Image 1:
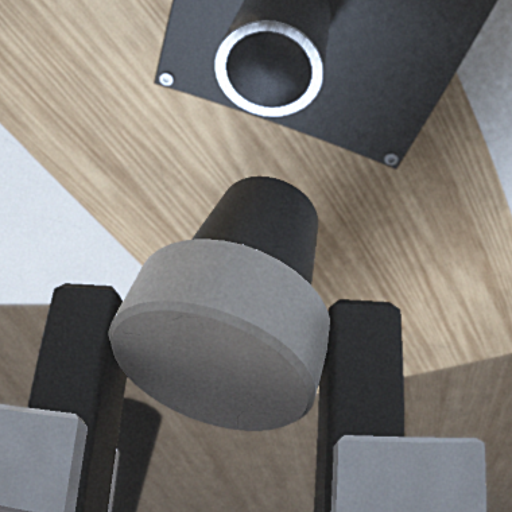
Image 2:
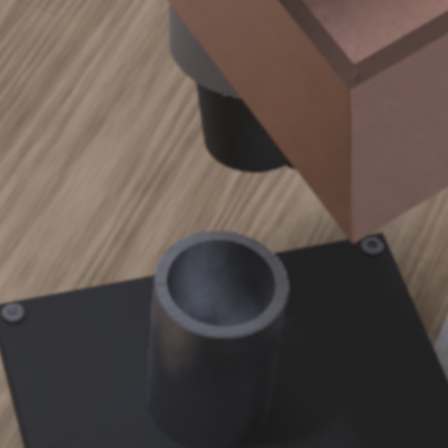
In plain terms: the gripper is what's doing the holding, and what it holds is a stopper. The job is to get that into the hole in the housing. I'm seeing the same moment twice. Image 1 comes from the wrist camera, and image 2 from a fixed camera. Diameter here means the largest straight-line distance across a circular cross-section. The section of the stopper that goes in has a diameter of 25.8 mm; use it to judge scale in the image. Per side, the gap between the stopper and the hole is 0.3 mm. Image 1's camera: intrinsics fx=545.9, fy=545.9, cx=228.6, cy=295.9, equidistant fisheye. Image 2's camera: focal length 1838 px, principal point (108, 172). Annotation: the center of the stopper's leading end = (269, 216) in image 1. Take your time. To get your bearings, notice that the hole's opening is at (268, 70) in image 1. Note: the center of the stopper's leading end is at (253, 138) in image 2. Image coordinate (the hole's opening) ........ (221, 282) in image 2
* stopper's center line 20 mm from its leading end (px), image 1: (242, 285)
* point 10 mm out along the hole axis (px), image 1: (263, 86)
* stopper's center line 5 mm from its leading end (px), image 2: (254, 121)
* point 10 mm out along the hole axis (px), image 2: (224, 256)
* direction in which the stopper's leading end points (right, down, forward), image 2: [0.03, 0.72, 0.69]
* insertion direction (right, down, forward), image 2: [-0.02, 0.65, 0.76]
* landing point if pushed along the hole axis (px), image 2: (232, 312)
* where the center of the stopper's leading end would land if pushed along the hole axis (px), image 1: (297, 81)

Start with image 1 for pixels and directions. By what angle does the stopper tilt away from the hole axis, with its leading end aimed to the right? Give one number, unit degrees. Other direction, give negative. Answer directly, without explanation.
6

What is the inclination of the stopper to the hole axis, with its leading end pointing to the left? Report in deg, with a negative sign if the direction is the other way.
-6

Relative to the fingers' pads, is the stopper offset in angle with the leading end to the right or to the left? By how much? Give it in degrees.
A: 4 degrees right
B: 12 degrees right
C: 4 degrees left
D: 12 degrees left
B

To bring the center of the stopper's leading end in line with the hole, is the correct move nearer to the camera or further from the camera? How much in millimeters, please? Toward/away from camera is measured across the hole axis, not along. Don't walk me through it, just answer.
0.9 mm nearer

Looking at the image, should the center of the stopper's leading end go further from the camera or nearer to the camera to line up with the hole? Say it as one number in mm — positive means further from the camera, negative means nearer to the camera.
-0.9

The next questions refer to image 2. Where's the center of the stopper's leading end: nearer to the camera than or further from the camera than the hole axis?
nearer

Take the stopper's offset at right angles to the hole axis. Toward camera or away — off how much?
8.6 mm toward the camera.
